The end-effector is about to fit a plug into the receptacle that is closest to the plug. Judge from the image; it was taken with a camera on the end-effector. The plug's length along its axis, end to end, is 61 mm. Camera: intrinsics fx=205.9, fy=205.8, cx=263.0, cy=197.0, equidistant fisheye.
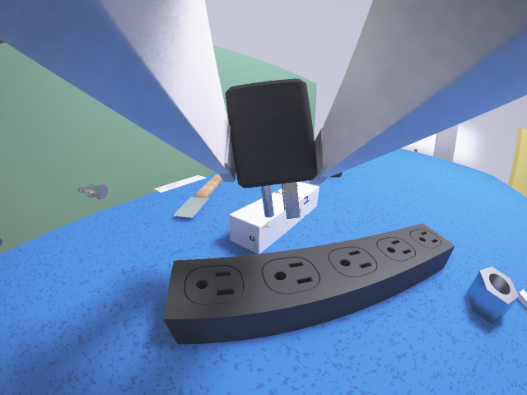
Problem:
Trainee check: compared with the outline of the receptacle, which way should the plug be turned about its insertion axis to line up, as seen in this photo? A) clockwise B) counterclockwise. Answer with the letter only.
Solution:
B
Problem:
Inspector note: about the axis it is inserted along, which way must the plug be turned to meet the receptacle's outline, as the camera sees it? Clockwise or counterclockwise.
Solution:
counterclockwise
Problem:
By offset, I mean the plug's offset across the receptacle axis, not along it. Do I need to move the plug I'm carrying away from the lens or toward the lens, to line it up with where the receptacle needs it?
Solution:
I need to move it toward the lens.
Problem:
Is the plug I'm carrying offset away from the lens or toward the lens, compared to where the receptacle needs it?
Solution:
It's offset away from the lens.
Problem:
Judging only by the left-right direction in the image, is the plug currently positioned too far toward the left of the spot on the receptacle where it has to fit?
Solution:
Yes
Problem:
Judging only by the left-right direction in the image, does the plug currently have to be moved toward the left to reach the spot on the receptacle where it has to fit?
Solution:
No
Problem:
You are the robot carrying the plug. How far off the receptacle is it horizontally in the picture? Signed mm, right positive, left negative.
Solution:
-8 mm
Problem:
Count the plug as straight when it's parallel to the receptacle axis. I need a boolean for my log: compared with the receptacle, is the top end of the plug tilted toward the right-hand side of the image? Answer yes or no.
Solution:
no
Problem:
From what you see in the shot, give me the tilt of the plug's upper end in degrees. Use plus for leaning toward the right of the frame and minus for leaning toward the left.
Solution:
-10°
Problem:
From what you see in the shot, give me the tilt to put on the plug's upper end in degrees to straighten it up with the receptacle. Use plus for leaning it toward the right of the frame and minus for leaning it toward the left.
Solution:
10°
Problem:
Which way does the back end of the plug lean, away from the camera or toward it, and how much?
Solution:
Away from the camera, 7 degrees.
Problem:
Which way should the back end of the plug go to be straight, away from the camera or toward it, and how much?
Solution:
Toward the camera, 7 degrees.
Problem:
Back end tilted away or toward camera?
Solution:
away
